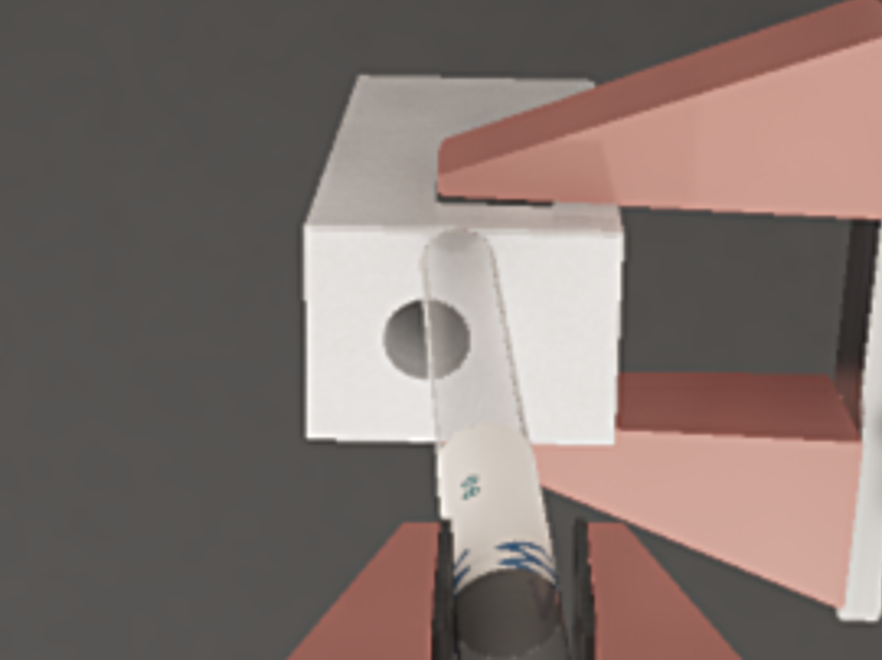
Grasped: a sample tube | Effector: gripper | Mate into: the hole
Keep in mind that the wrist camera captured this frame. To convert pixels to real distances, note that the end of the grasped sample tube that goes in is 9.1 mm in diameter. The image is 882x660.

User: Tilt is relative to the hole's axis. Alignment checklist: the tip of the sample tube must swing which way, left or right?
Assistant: right
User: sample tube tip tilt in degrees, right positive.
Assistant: -6
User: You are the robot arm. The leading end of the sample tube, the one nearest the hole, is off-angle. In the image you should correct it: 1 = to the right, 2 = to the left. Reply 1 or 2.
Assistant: 1
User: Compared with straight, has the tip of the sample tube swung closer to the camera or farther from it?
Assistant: closer
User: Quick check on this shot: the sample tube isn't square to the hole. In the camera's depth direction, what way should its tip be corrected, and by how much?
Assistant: Away from the camera, 5°
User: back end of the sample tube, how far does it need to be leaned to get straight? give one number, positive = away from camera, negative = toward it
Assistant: -5°
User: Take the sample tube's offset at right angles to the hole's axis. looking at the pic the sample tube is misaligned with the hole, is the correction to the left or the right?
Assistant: to the left
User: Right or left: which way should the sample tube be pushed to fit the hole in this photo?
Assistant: It should be pushed to the left.
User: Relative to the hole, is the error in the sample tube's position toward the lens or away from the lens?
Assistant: Toward the lens
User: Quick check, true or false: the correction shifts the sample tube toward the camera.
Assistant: False
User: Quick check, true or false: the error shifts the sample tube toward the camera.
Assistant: True
